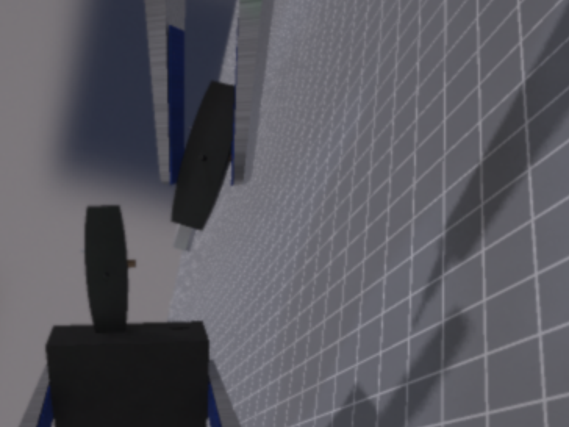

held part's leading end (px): (179, 249)
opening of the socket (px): (179, 328)
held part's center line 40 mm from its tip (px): (221, 110)
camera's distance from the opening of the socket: 16.1 cm
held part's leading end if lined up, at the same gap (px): (179, 250)
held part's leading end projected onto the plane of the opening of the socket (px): (179, 326)
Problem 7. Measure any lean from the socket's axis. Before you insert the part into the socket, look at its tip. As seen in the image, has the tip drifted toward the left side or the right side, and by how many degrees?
The left side, 16.7 degrees
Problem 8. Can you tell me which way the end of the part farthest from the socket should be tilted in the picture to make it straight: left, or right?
Left
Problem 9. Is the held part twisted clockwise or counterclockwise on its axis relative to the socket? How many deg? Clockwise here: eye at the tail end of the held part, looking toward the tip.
Hard to tell from this view: somewhere between 28.0° clockwise and 9.0° counterclockwise. A closer look or another angle would help.
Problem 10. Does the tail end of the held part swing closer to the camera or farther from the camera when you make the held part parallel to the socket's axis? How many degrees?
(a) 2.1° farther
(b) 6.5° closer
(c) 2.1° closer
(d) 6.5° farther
b
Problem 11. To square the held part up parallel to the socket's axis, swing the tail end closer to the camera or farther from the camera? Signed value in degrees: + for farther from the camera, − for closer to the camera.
-6.5
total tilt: 17.8°
